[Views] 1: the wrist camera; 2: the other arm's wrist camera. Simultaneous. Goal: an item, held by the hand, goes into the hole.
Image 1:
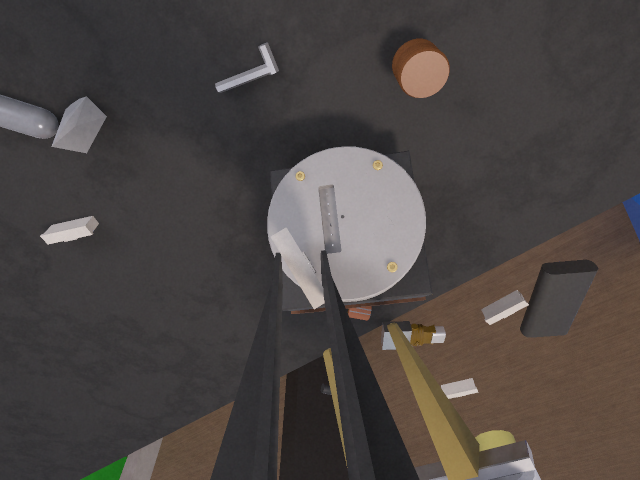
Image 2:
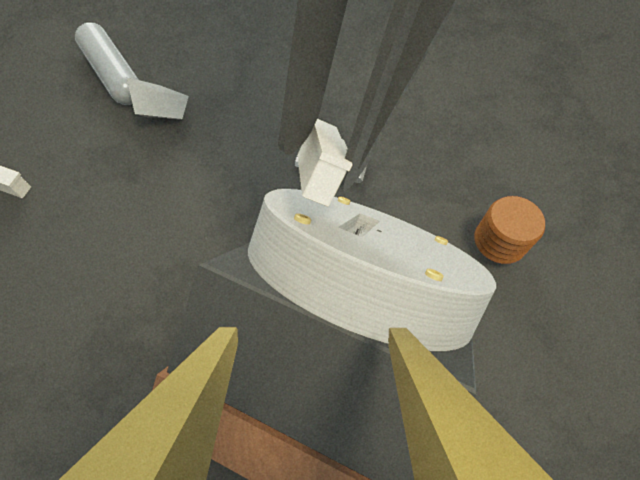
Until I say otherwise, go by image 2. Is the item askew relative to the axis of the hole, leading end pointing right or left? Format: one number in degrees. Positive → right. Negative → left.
-6

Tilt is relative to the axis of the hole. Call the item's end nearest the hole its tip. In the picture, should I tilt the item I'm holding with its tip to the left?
No

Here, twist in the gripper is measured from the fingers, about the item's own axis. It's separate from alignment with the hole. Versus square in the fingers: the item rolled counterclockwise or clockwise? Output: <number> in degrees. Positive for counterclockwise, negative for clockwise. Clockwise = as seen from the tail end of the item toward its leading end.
+28

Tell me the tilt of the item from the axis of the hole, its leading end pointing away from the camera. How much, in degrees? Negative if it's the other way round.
+8

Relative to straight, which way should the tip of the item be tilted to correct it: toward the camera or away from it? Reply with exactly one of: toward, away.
toward

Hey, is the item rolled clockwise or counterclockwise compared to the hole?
Counterclockwise

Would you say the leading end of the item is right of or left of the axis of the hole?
Left

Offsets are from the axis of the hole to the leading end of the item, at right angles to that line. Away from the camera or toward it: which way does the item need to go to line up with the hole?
away

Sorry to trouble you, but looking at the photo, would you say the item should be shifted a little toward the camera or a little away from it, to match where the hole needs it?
away
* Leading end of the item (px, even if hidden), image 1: (301, 268)
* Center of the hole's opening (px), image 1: (329, 218)
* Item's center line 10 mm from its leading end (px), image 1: (300, 268)
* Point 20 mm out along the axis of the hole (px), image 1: (325, 208)
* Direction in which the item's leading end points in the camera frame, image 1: [-0.02, 0.09, 1.00]
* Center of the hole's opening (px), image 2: (361, 223)
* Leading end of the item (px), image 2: (311, 178)
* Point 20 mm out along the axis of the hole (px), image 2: (380, 174)
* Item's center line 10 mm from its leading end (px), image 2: (324, 150)
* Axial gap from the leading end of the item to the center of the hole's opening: 13 mm
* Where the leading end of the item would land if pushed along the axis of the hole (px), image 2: (298, 216)
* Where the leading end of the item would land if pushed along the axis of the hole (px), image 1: (305, 271)
